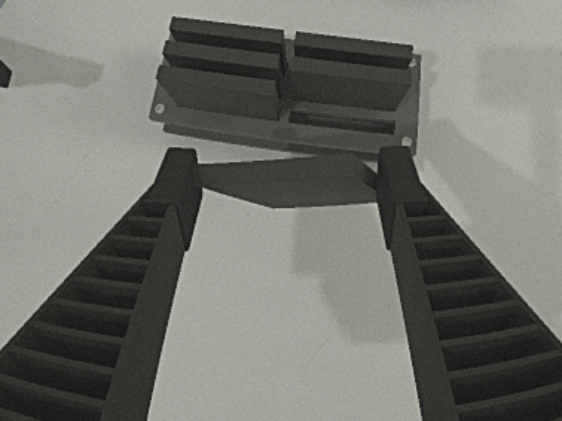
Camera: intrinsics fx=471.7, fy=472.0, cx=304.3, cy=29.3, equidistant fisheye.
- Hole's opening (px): (342, 121)
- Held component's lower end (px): (330, 198)
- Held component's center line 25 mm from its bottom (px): (310, 190)
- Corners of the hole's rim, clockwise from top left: (290, 108), (395, 120), (394, 134), (287, 122)
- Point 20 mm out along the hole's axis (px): (345, 110)
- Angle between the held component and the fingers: 52°
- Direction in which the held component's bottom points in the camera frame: [0.34, 0.44, 0.83]
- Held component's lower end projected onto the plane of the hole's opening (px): (327, 203)

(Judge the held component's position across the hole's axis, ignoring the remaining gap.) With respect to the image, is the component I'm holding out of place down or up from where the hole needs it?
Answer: down

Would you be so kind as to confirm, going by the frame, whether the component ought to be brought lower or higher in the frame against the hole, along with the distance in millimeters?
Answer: Higher, 39 mm

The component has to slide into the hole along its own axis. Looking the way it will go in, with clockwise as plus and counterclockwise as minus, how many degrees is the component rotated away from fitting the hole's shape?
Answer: -8°
